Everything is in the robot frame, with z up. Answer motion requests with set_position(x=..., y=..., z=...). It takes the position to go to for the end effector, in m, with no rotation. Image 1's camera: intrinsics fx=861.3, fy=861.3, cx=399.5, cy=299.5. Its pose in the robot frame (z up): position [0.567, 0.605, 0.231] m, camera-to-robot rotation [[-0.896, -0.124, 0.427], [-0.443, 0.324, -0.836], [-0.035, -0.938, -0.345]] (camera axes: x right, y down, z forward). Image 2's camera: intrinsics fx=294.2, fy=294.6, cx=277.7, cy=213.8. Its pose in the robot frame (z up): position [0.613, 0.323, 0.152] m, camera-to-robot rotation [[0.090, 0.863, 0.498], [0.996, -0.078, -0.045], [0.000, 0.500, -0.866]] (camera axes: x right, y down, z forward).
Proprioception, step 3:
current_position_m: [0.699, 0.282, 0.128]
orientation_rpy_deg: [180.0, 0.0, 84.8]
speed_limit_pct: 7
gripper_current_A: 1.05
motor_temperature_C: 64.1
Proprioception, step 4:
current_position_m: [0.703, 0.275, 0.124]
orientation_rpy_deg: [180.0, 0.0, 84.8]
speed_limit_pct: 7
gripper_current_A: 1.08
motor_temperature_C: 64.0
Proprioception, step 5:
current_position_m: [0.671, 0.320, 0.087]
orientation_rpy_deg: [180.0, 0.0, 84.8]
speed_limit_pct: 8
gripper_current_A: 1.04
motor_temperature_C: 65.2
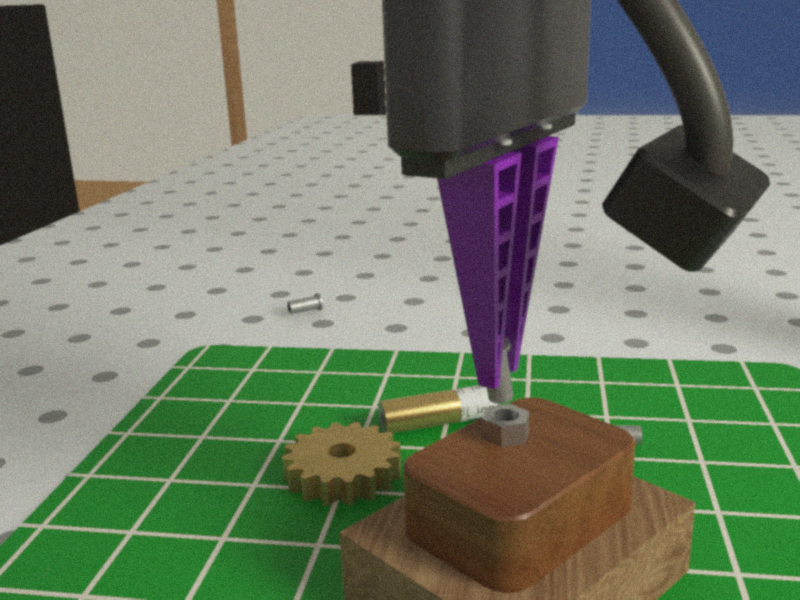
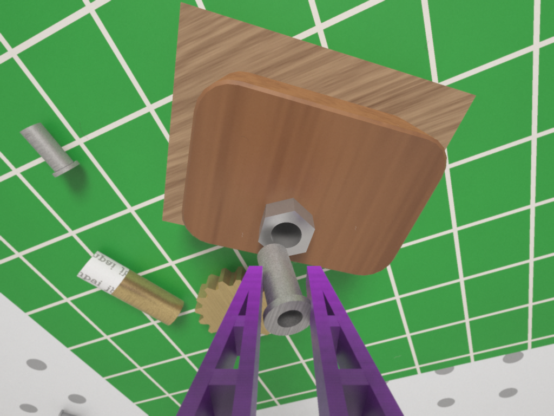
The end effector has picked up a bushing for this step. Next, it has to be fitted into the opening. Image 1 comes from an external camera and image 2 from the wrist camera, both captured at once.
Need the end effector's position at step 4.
[0.703, 0.275, 0.124]

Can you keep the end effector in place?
set_position(x=0.671, y=0.320, z=0.087)

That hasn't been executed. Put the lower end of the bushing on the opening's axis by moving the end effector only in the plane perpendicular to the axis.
set_position(x=0.667, y=0.325, z=0.087)

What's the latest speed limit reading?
8%
